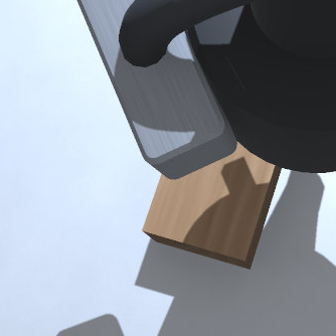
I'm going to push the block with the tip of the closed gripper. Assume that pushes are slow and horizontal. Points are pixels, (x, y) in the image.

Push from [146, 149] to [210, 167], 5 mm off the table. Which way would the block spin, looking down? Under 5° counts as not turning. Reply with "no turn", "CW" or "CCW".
CW
